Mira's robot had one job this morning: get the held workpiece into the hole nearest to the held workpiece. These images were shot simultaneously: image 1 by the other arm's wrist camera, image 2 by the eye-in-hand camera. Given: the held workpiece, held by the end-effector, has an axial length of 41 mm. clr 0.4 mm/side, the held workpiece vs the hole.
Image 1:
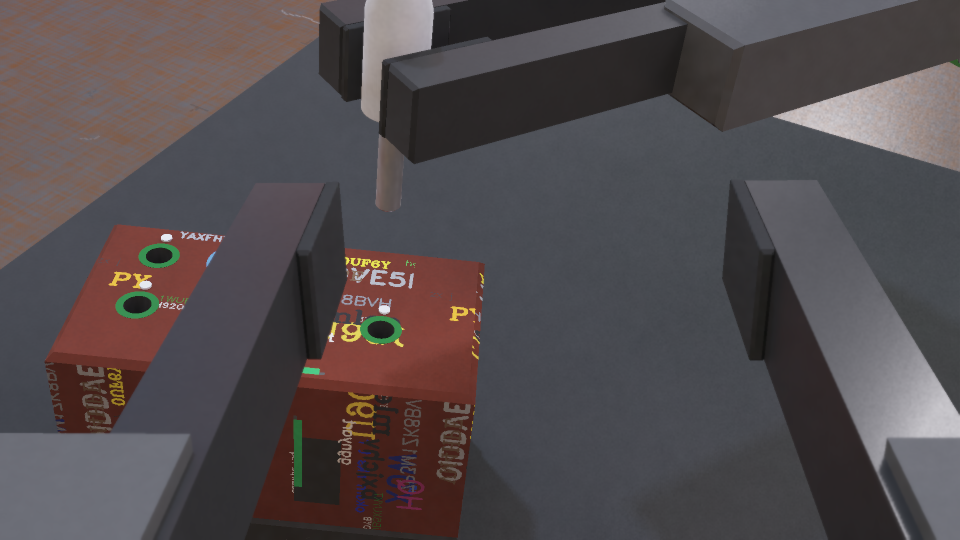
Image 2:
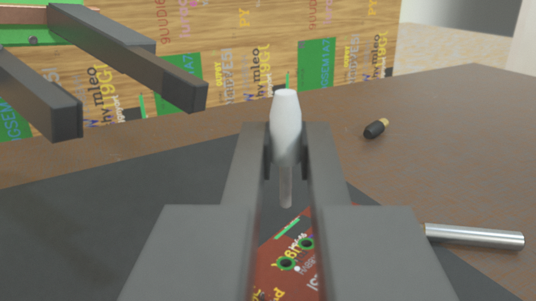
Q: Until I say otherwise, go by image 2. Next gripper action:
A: It's lined up and straight, so guide it straight in.
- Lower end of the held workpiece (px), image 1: (388, 207)
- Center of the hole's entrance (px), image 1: (380, 329)
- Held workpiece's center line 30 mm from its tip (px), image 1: (397, 34)
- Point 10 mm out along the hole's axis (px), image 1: (383, 284)
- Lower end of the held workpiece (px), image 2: (285, 205)
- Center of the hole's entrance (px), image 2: (285, 263)
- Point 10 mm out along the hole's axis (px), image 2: (285, 242)
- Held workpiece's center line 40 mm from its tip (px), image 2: (285, 94)
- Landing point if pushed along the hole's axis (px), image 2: (285, 263)
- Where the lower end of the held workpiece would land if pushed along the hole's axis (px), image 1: (381, 329)
